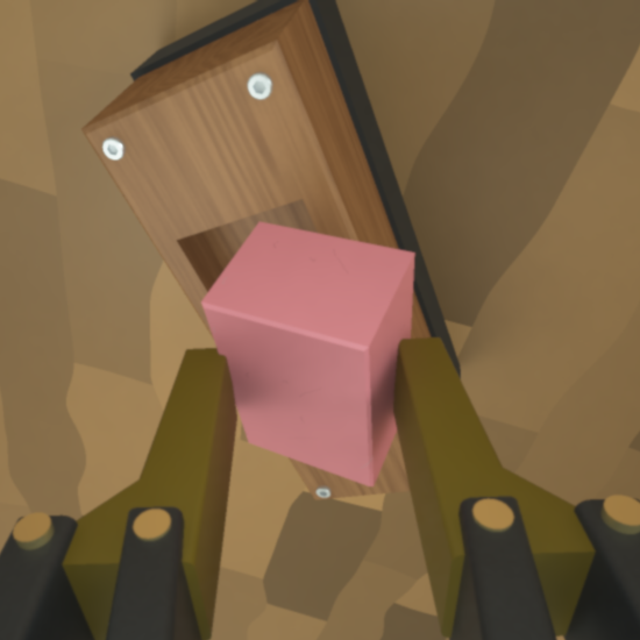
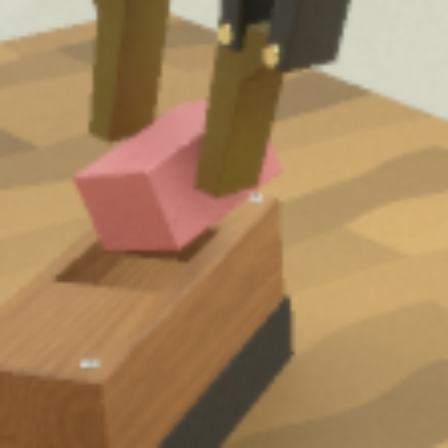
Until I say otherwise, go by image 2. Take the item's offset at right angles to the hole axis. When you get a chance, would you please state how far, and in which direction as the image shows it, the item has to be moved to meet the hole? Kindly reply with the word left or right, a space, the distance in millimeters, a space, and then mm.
left 16 mm
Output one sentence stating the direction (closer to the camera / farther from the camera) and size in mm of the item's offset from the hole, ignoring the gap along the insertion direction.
The item is 6 mm closer to the camera.
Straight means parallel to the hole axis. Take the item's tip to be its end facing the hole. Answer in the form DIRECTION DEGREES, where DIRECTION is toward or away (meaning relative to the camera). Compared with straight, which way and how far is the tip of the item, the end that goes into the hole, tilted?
toward 4
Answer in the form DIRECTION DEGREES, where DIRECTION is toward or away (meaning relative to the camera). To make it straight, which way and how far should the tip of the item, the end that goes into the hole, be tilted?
away 4
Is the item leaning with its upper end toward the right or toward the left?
Its upper end is leaning toward the left.
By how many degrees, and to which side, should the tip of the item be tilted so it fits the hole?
18° to the left
